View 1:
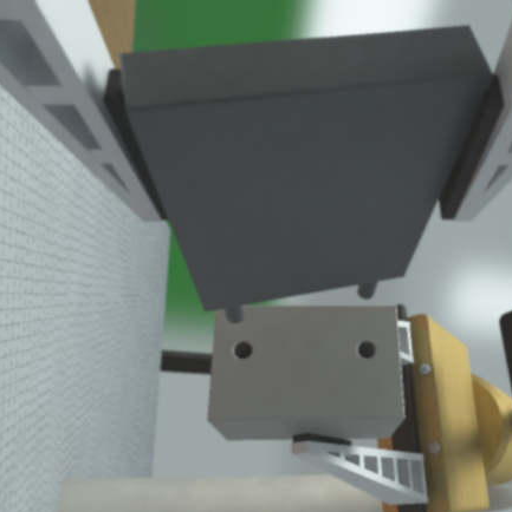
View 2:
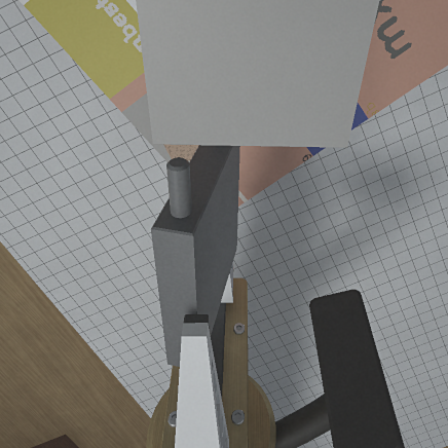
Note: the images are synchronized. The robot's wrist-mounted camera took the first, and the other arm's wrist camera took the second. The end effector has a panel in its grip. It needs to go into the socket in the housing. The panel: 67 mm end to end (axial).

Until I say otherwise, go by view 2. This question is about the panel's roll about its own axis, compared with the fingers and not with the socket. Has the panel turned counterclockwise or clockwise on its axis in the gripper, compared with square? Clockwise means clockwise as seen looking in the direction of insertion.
counterclockwise
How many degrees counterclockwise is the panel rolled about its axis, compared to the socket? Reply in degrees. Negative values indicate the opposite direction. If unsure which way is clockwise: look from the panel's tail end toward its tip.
+13
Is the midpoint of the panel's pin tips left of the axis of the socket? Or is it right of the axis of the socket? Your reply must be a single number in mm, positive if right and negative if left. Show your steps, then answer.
Tip at (202, 122), socket at (236, 76)
Gap along the axis ≈ 12.6 mm
Pushed straight in, it lands at (200, 74)
Its miss has a component of 35.0 px left
Scale that way ≈ 4.49 px/mm
Offset = 35.0 / 4.49 = 7.8 mm
Answer: -7.8
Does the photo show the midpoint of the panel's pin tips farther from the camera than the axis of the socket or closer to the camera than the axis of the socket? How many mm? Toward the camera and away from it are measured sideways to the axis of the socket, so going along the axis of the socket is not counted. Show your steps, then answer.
View 2: tip at (202, 122), socket at (236, 76)
View 1: tip at (302, 304), socket at (305, 349)
Let g be the gap along the axis, d the offset away from view 2's camera, and s the offset to the right in view 2
s ≈ -7.8 mm
In view 2 it looks 11.1 mm out along the axis: 0.9 g - 0.44 d - 0.02 s = 11.1
In view 1 it looks 0.0 mm across the axis (right is positive): -0.99 d - 0.1 s = 0.0
Solving: g = 12.5 mm, d = 0.8 mm
Answer: farther, 0.8 mm
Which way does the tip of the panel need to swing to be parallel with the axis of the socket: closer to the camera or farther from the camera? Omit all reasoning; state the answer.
closer
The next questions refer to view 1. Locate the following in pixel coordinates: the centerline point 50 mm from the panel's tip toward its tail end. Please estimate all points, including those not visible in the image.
(309, 162)
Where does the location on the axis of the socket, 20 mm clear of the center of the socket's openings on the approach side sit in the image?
(303, 319)
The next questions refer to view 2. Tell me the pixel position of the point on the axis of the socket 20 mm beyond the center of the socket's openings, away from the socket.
(234, 148)
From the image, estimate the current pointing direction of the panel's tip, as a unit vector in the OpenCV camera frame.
[0.06, -0.85, -0.53]
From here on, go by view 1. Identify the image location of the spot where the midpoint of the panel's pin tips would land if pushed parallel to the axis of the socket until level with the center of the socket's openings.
(303, 324)
